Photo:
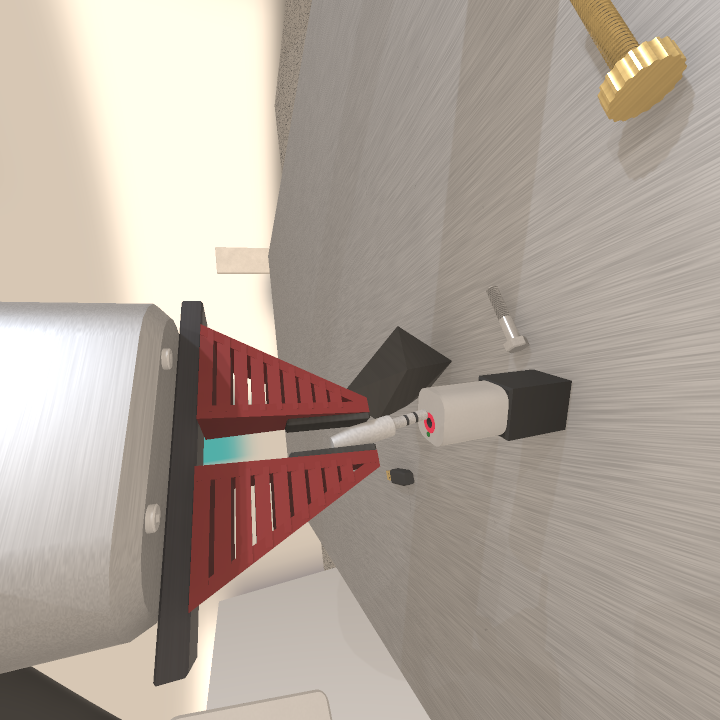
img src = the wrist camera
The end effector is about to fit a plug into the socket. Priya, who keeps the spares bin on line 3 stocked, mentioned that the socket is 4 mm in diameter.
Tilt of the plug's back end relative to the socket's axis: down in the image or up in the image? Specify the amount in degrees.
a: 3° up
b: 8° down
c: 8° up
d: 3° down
b
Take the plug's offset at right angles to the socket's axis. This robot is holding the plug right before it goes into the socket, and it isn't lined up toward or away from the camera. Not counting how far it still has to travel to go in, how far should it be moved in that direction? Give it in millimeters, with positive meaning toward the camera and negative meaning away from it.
-16.9 mm
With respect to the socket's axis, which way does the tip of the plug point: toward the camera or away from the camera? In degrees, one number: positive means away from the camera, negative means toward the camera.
+3
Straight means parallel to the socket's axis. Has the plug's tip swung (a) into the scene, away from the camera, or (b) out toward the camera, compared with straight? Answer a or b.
a
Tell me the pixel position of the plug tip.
[425, 413]
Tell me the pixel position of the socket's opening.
[429, 422]
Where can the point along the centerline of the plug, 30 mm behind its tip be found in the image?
[344, 440]
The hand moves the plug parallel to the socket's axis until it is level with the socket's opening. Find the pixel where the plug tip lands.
[451, 409]
